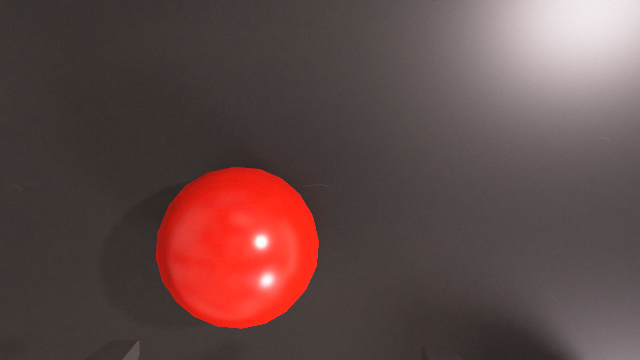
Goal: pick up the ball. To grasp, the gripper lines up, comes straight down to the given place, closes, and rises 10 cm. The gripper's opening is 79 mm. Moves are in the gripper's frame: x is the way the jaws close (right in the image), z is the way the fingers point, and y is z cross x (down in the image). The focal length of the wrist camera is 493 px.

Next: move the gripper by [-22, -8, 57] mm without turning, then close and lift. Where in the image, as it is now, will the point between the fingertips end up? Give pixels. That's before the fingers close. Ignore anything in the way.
[236, 261]

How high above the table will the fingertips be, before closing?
32 mm

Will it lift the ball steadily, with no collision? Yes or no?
Yes

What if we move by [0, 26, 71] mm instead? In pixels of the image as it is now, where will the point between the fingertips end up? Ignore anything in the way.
[293, 328]

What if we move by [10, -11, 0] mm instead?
[318, 312]

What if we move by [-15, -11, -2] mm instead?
[225, 315]

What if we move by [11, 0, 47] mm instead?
[319, 290]

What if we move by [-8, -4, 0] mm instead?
[253, 337]

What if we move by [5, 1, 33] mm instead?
[302, 309]
